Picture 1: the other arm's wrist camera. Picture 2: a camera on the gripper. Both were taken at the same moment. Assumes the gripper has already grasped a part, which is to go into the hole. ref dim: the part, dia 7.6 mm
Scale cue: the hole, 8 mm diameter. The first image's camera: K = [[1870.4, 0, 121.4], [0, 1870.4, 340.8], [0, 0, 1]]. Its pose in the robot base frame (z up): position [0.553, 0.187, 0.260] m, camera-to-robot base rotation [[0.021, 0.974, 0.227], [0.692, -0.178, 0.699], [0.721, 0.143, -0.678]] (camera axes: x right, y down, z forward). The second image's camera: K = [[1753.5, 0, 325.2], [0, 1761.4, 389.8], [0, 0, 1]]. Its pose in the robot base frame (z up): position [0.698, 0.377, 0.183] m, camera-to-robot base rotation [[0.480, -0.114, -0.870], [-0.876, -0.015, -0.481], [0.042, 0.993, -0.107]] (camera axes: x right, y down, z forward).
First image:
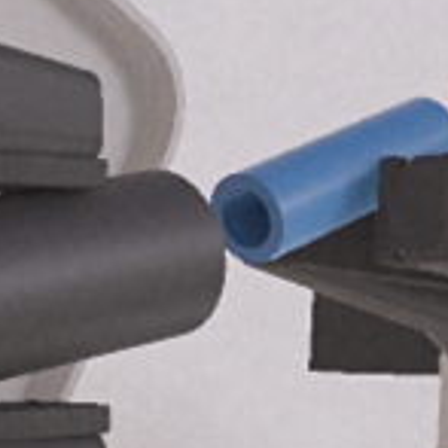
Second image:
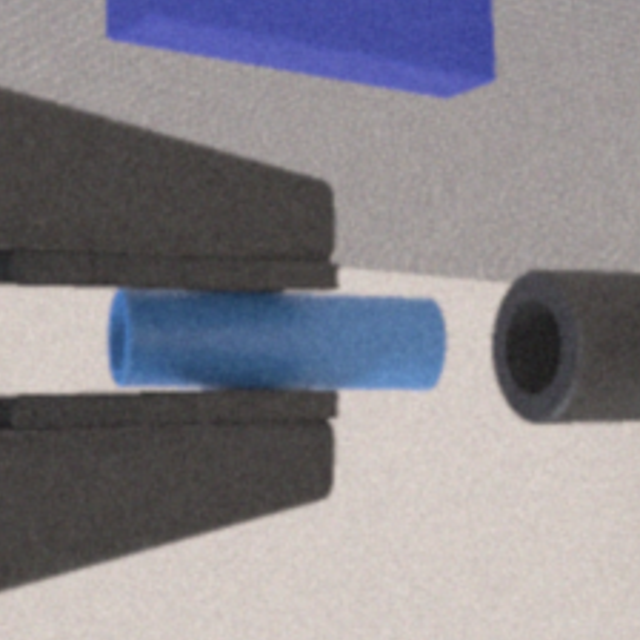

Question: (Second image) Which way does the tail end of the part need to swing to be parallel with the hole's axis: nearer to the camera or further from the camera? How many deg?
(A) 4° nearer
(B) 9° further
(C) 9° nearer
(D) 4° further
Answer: C
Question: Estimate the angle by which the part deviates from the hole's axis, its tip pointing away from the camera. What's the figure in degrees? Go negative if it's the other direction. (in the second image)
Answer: -9
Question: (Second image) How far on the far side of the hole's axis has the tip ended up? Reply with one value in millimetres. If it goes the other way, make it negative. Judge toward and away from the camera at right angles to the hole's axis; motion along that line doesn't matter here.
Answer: +1
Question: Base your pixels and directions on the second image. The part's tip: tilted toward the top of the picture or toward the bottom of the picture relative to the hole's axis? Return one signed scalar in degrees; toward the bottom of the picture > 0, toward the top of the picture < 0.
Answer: +1
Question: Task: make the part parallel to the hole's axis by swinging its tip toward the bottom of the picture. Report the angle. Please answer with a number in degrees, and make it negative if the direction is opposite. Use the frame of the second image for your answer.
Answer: -1
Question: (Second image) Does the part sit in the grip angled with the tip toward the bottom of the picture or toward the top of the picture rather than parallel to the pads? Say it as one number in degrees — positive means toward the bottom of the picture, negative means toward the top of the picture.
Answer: +1
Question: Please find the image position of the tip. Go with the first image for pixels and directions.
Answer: (245, 218)
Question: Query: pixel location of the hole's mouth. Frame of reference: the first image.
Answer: (167, 252)
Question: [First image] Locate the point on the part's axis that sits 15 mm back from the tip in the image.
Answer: (355, 169)
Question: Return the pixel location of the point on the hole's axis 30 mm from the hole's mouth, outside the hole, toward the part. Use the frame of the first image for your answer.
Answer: (405, 204)
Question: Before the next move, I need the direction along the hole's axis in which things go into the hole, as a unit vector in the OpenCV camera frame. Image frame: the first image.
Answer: [-0.71, 0.17, -0.68]
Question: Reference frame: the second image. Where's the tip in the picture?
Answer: (427, 344)
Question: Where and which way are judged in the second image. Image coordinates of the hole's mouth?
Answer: (532, 347)
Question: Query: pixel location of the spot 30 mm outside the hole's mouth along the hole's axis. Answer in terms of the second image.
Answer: (206, 347)
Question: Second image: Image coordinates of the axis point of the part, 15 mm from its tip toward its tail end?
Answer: (252, 340)
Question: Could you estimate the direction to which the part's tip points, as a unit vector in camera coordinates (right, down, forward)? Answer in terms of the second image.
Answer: [0.94, 0.01, 0.34]
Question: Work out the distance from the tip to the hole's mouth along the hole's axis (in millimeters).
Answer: 9
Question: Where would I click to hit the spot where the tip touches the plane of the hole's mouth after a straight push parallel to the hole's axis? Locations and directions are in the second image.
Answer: (523, 344)
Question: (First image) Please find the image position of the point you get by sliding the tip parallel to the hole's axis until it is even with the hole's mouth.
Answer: (163, 234)
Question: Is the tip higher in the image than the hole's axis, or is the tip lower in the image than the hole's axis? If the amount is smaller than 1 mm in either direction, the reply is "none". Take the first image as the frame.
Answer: higher
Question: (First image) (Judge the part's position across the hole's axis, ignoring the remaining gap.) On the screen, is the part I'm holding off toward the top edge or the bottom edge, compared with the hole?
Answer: top
